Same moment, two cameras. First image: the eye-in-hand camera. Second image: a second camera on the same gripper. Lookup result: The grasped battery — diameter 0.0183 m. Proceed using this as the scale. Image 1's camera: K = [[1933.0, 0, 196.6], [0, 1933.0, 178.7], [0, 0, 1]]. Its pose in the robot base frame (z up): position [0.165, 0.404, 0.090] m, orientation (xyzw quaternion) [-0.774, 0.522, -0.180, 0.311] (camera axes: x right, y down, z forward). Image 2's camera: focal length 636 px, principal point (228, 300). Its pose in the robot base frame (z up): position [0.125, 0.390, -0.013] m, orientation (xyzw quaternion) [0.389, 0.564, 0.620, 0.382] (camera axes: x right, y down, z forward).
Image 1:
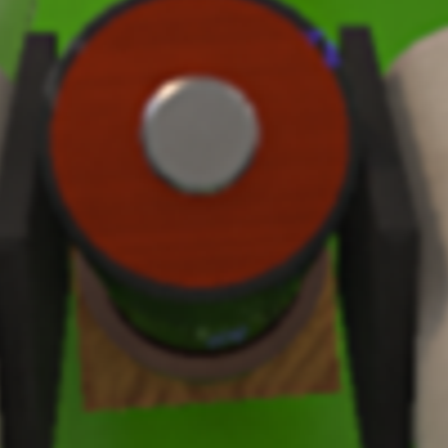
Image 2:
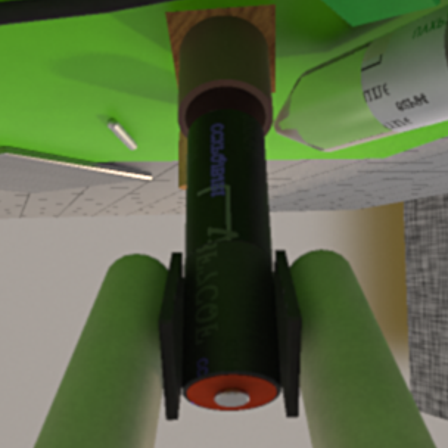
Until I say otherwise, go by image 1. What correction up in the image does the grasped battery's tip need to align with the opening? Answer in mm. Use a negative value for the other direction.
0.0

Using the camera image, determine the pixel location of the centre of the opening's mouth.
(202, 252)

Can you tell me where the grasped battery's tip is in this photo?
(202, 246)

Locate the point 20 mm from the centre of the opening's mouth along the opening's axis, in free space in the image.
(201, 230)

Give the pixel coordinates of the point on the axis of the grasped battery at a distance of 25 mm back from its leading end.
(201, 215)

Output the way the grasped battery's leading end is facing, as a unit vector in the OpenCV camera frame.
[0.00, 0.13, 0.99]

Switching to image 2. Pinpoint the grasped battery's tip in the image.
(225, 137)

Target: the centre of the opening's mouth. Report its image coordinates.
(225, 118)

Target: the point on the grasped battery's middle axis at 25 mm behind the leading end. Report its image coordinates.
(227, 221)

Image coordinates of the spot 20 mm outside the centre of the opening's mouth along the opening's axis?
(226, 181)

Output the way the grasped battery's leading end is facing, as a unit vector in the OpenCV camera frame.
[-0.02, -0.85, 0.52]

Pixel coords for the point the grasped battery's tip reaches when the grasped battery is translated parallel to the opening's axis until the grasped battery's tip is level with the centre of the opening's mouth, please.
(225, 118)

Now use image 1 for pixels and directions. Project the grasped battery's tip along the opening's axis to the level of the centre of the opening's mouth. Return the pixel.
(202, 252)
